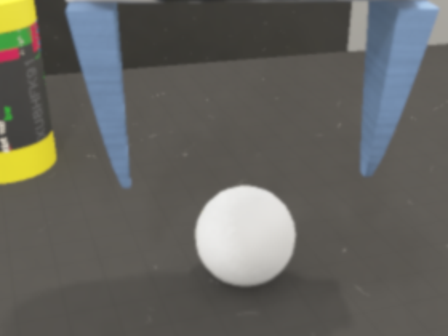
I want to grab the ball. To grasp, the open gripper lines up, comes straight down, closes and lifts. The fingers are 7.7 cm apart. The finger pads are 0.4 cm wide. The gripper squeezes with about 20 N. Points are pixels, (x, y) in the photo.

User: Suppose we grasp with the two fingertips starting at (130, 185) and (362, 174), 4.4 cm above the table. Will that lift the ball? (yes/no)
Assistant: no
